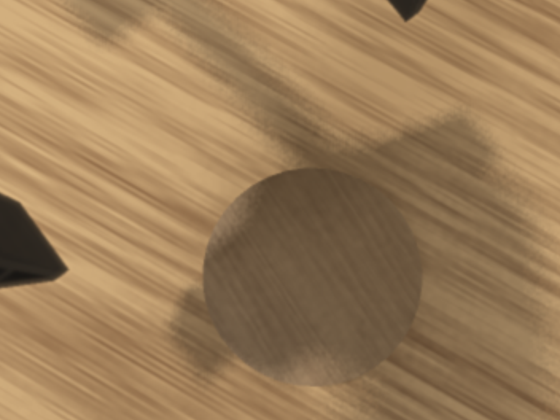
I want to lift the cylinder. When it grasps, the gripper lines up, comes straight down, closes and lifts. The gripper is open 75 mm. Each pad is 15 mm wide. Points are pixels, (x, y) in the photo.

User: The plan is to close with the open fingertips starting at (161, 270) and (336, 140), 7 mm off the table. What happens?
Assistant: It slips out as the fingers close.
